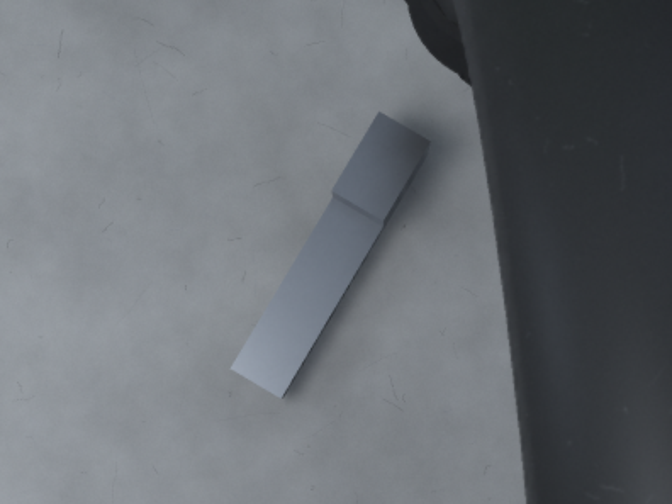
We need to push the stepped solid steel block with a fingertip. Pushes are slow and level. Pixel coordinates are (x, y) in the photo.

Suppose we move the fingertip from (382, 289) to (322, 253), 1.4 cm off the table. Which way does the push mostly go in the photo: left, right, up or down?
left

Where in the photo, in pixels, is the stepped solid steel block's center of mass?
(345, 233)

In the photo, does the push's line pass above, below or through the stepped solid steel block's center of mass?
Below it

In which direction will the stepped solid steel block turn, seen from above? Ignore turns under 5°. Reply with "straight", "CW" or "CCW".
CW
